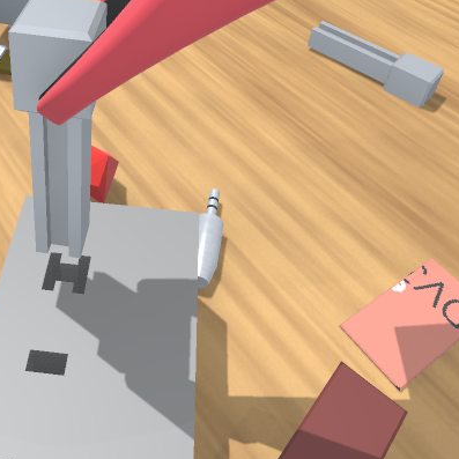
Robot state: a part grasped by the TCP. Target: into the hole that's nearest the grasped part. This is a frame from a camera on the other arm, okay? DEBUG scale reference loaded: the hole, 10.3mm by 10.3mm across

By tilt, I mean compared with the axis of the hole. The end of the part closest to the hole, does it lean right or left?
It leans left.

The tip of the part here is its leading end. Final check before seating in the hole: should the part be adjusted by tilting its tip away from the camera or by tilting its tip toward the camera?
It should be adjusted by tilting its tip 5° away from the camera.

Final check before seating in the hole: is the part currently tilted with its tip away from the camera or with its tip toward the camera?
It is tilted with its tip 5° toward the camera.

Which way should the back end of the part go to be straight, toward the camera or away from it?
Toward the camera, by 5°.
